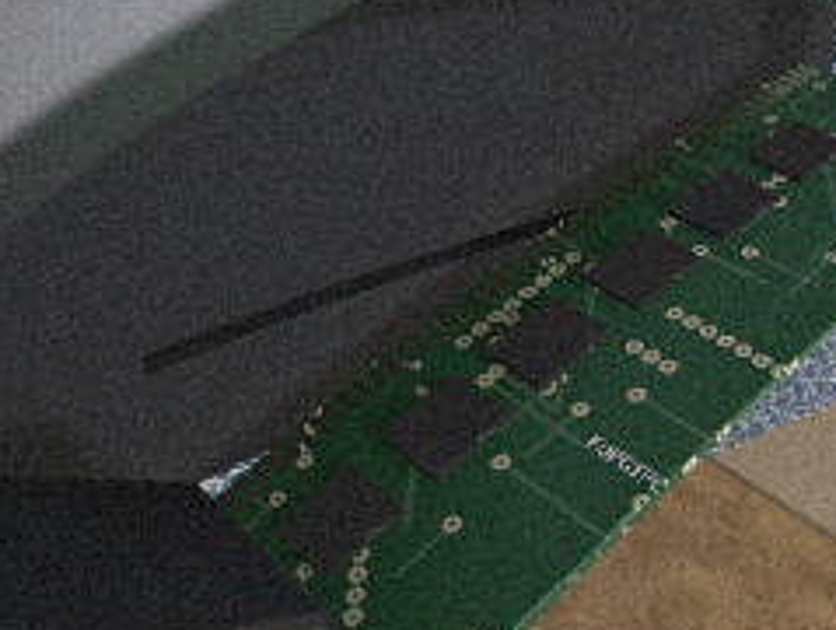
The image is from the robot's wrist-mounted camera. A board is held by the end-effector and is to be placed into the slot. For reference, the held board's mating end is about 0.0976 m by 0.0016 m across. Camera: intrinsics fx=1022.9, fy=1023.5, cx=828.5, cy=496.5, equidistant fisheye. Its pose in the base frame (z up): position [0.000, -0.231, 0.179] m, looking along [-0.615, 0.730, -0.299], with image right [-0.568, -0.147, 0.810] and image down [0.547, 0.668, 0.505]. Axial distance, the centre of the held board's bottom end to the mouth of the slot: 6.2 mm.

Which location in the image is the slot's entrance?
(516, 233)
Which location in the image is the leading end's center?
(547, 236)
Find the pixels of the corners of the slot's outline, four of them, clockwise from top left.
(161, 348), (747, 163), (744, 176), (163, 368)
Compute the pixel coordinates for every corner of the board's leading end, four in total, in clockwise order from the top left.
(224, 487), (791, 67), (791, 77), (230, 497)
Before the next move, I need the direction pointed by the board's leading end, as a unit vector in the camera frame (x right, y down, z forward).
[-0.81, -0.48, 0.34]
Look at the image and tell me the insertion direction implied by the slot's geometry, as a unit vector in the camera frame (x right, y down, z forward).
[-0.81, -0.50, 0.30]
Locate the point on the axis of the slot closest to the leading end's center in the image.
(551, 253)
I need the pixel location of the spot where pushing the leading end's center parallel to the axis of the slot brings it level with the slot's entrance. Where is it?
(512, 217)
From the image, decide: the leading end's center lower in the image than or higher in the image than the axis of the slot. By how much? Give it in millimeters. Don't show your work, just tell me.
Higher, 1 mm
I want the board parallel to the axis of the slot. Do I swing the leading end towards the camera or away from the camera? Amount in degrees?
Towards, 2 degrees
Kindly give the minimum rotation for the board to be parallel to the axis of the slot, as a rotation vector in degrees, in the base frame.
[-2, -1, 0]
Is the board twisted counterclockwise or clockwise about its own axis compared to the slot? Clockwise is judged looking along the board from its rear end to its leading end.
Counterclockwise
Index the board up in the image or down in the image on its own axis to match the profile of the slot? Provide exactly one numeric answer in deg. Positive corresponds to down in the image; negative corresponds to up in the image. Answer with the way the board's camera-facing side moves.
-21
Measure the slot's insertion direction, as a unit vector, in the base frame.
[0.00, 0.00, -1.00]
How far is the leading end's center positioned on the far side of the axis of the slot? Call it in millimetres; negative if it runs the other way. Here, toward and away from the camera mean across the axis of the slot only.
-2
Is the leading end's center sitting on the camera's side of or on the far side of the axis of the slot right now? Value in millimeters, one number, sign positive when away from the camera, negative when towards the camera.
-2
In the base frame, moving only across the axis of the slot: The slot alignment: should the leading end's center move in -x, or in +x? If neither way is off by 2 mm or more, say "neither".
neither
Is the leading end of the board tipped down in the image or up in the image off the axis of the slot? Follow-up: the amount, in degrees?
Down, 1 degree
